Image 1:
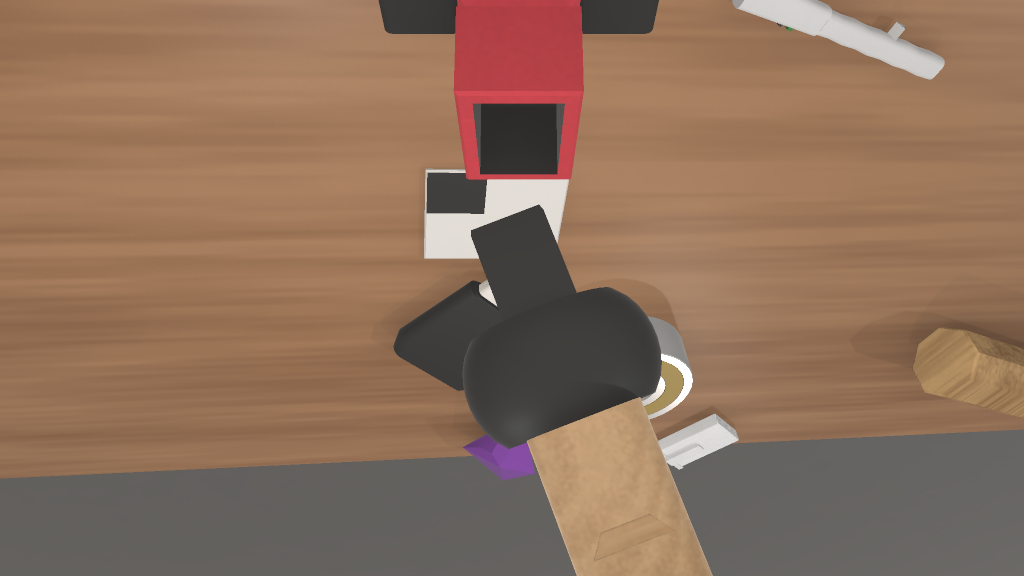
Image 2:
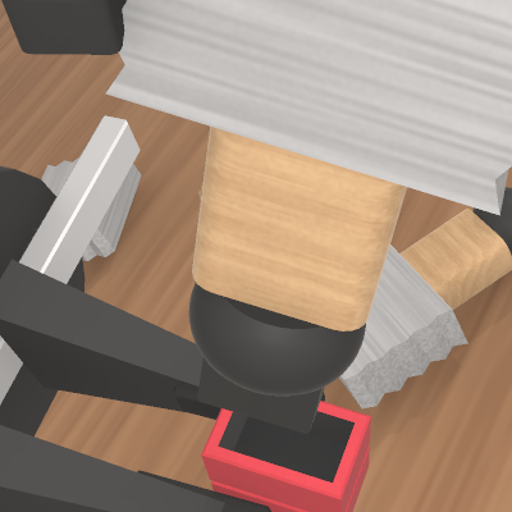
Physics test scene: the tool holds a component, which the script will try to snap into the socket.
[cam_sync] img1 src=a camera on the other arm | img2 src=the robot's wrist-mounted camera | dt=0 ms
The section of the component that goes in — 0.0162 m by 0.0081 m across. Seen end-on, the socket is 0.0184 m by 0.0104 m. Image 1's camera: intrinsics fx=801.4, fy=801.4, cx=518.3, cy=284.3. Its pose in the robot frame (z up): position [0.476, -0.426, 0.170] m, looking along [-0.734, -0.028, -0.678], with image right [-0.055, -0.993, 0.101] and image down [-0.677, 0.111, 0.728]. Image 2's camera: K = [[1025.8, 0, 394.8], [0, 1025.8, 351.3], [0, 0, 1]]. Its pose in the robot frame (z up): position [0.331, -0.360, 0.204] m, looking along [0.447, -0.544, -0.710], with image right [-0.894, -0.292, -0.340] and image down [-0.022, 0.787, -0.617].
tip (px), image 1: [509, 235]
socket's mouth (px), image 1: [518, 142]
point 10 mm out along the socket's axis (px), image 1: [518, 217]
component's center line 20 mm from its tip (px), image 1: [573, 400]
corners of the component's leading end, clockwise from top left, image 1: [470, 230], [539, 204], [543, 239], [485, 261]
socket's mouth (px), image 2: [287, 434]
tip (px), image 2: [260, 398]
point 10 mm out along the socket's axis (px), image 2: [283, 407]
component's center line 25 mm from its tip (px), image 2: [289, 265]
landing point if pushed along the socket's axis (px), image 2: [267, 434]
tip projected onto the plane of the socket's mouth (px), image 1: [510, 131]

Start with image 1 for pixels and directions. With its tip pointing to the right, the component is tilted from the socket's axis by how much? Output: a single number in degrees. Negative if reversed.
-21

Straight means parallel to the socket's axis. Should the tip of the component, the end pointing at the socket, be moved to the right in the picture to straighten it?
Yes

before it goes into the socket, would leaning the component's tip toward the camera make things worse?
yes

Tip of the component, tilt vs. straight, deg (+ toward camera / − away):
5°

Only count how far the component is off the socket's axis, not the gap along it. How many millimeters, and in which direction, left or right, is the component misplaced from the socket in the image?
1 mm, left

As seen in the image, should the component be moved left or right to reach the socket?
Right

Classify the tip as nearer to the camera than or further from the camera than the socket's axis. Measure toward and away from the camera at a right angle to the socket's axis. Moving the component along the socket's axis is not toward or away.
nearer

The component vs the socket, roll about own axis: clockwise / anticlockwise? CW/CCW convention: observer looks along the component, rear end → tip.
anticlockwise
